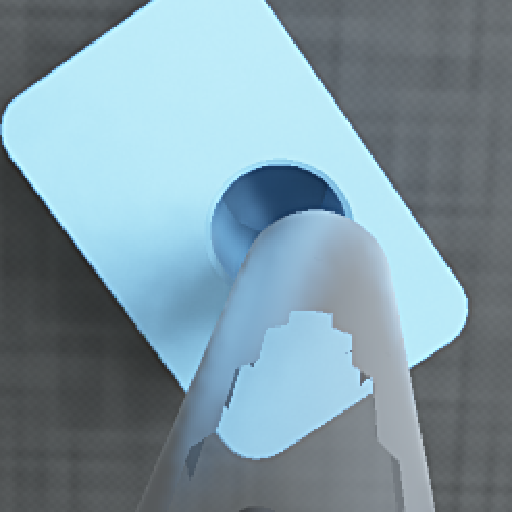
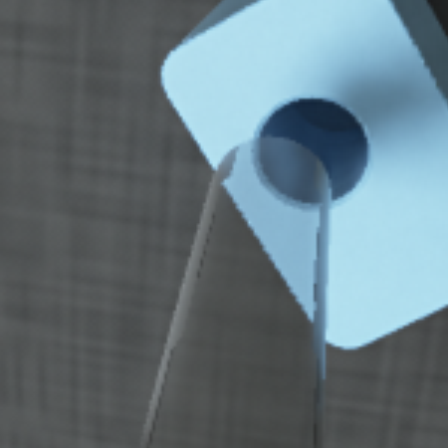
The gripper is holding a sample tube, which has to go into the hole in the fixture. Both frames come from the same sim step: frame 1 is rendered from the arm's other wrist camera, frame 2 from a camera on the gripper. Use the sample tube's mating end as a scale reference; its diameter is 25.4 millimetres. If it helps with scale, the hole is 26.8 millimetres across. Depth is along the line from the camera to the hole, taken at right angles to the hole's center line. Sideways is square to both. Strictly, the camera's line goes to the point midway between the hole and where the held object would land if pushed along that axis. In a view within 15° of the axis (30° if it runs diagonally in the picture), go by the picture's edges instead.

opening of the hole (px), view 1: [279, 232]
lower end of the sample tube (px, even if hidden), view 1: [316, 283]
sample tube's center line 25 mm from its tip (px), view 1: [311, 322]
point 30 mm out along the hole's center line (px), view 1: [284, 271]
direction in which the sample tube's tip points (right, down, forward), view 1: [0.08, -0.14, 0.99]
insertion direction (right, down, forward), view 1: [0.00, -0.18, 0.98]
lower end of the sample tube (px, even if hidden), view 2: [271, 191]
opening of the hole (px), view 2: [312, 153]
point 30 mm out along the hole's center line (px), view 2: [296, 199]
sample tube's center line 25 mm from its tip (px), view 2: [262, 243]
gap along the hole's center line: 31.4 mm
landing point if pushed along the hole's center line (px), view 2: [290, 144]
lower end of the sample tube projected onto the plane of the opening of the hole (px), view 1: [306, 241]
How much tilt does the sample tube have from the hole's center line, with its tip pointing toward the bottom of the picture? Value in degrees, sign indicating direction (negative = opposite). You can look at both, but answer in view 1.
2
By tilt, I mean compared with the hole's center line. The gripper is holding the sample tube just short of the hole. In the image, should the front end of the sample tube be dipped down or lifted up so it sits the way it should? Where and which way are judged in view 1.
up
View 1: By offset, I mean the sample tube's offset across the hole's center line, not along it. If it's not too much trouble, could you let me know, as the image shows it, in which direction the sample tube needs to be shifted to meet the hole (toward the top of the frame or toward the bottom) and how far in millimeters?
Toward the top of the frame, 1.7 mm
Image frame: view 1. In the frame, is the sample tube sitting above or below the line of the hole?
Below
